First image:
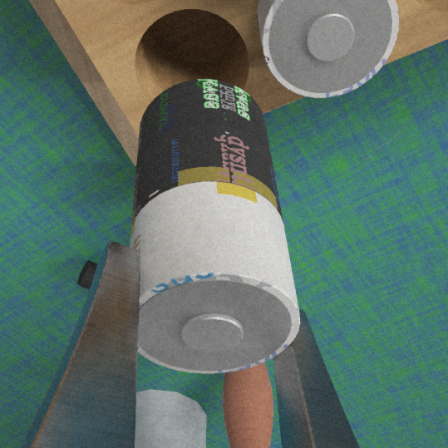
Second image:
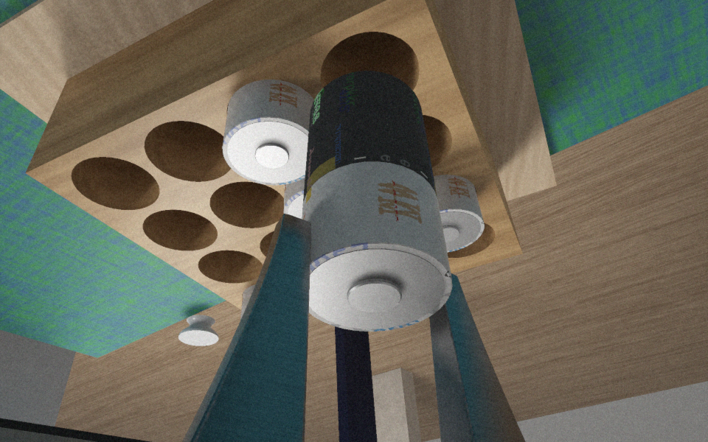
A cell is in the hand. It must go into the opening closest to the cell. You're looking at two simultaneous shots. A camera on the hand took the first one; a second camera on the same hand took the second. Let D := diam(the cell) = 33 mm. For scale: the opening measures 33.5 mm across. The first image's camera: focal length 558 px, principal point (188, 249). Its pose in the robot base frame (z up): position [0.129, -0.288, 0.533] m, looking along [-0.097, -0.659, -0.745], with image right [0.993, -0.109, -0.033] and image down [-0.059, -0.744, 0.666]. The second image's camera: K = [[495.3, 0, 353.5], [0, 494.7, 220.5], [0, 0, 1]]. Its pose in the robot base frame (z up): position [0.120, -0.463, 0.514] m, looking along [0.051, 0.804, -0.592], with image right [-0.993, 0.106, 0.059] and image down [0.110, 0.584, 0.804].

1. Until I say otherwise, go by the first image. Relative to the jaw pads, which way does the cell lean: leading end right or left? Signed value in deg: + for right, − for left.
0.0
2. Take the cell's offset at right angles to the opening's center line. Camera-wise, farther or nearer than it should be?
Farther
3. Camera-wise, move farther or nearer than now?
Nearer
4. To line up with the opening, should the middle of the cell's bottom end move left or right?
left
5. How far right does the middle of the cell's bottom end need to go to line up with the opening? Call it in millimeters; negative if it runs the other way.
-3.8
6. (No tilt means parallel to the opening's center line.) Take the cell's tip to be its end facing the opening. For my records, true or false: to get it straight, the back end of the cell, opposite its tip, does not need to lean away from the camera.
True
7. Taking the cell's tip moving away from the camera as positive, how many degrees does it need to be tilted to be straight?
5.8°
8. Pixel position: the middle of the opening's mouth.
(191, 67)
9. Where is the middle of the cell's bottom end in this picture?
(202, 134)
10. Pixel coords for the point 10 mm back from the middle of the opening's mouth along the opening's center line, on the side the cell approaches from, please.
(190, 83)
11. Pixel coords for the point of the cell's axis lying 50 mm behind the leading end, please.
(209, 284)
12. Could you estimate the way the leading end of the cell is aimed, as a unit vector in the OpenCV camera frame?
[-0.01, -0.74, 0.67]
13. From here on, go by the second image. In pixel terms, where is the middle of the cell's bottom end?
(365, 120)
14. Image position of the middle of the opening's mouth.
(370, 76)
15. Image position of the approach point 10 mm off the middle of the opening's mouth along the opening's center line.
(372, 95)
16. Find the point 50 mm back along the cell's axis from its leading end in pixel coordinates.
(372, 252)
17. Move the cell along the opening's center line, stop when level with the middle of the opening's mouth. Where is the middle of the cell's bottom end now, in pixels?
(359, 61)
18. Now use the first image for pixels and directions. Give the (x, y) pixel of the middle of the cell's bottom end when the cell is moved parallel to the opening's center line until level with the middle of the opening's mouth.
(203, 86)
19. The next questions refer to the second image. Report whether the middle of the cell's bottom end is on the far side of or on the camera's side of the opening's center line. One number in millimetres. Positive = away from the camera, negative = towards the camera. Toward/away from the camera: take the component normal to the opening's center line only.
-6.2
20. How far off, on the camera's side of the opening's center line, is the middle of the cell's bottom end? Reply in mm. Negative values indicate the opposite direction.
6.2
